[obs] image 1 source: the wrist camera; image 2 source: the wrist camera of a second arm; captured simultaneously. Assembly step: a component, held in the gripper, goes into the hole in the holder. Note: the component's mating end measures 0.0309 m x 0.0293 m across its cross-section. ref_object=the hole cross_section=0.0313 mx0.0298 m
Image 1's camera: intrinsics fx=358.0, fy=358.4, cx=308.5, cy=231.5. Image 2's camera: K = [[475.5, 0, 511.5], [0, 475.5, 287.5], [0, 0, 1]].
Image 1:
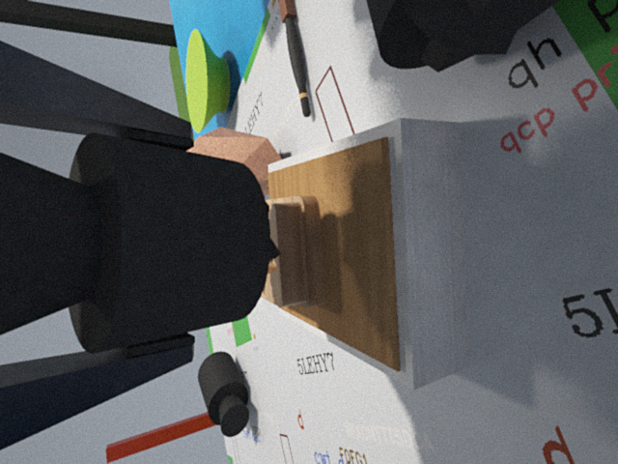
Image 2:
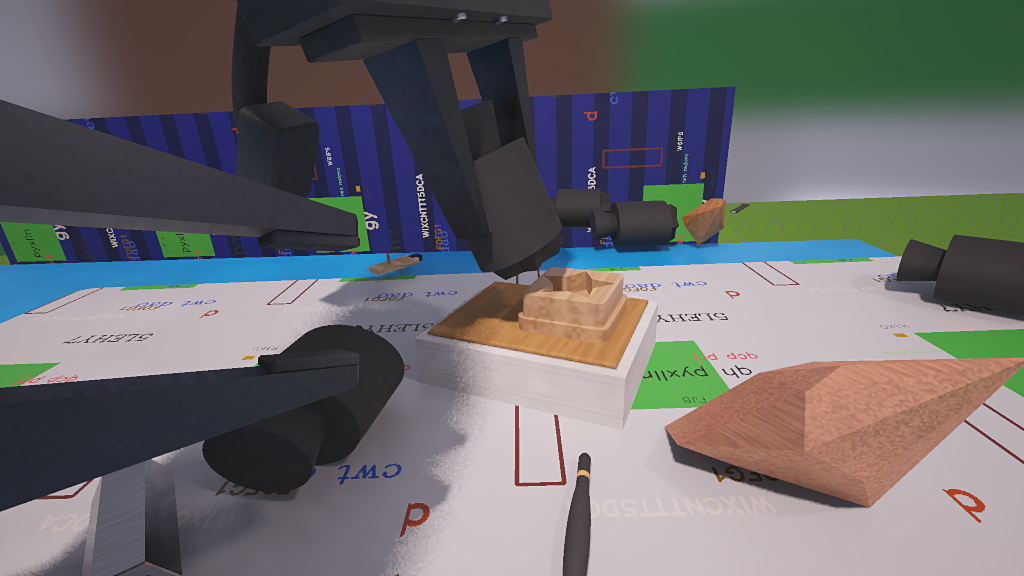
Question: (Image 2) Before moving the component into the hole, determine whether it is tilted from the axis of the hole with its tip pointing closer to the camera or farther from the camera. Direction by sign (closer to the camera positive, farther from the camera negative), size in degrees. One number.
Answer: 2

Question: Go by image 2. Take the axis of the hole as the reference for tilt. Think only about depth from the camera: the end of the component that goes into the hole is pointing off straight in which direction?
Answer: Toward the camera

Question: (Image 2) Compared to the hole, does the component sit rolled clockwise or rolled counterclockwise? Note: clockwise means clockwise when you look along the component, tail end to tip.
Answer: Counterclockwise

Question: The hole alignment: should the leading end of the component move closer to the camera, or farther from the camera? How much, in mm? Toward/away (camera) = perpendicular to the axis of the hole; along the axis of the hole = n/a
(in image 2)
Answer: Closer, 0.1 mm

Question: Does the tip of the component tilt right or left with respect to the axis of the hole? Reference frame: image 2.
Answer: Right

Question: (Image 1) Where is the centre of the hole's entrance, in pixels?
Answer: x=260, y=252

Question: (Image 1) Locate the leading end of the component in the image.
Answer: x=253, y=240

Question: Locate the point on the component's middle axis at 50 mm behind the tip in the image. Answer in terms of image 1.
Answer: x=73, y=242

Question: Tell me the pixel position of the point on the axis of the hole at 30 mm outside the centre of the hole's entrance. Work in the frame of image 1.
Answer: x=176, y=263

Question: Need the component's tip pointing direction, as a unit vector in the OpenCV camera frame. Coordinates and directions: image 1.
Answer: [0.64, 0.01, 0.77]

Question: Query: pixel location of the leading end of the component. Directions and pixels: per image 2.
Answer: x=530, y=264

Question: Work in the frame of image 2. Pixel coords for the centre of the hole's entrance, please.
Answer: x=574, y=283

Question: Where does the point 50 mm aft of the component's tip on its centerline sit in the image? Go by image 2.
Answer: x=477, y=150

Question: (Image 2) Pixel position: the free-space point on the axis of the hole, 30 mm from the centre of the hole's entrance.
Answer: x=574, y=212

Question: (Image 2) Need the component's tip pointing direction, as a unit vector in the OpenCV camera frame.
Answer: [0.42, 0.87, 0.28]

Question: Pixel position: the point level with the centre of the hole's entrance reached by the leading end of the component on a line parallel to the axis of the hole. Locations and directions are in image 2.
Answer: x=530, y=284

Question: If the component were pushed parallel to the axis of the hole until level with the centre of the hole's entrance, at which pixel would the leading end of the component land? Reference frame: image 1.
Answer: x=277, y=237
